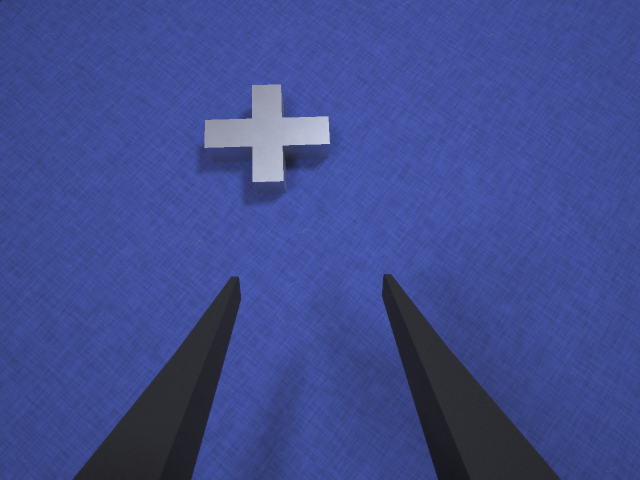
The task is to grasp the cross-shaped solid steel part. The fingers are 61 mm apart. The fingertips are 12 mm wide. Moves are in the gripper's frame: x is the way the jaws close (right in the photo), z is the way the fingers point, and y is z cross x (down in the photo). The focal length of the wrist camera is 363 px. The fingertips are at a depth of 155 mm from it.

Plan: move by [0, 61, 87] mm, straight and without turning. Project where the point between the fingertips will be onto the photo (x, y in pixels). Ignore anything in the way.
[311, 294]

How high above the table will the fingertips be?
-6 mm

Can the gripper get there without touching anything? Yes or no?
No

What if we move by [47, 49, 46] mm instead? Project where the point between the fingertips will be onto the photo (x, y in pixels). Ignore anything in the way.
[390, 314]

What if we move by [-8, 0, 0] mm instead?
[292, 286]

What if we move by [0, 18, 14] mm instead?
[312, 302]

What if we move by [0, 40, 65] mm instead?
[311, 285]
